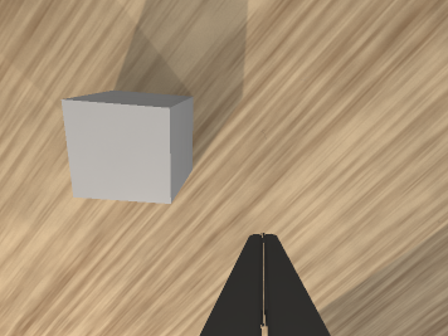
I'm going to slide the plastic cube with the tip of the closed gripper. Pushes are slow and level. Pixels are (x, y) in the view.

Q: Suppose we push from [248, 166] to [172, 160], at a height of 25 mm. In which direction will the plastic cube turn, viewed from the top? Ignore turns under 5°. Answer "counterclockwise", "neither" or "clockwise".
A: clockwise
